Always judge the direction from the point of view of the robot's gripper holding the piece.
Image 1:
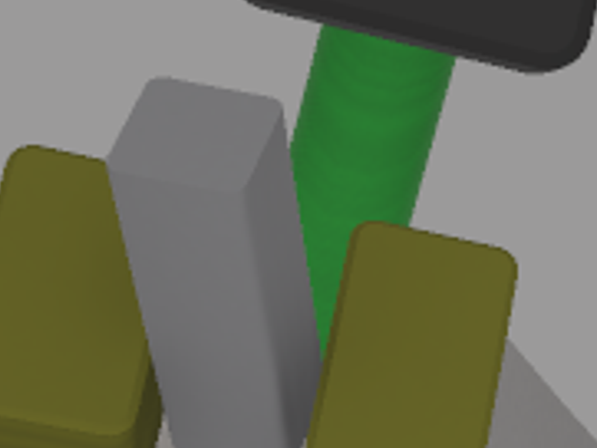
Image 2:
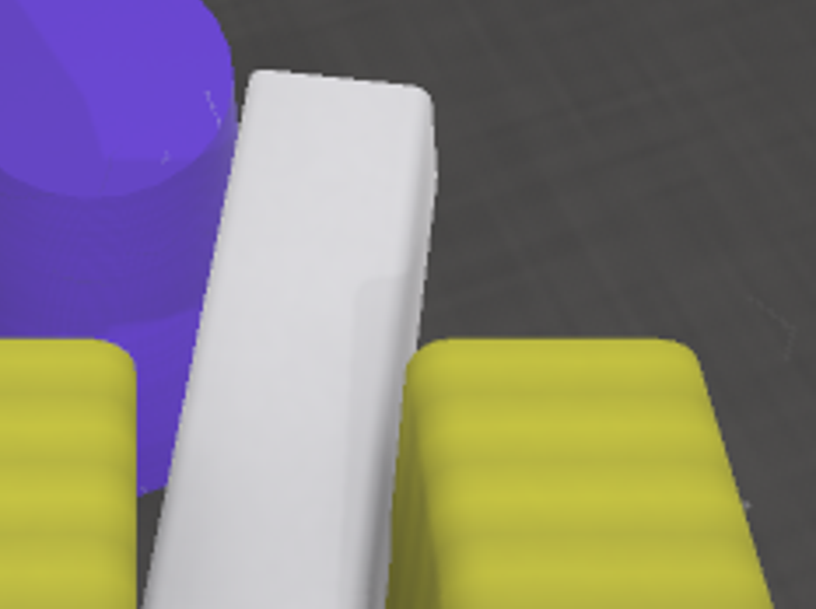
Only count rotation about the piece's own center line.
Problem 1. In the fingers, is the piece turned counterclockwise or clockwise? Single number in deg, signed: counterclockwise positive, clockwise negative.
9
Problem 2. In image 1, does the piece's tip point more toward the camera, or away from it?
toward
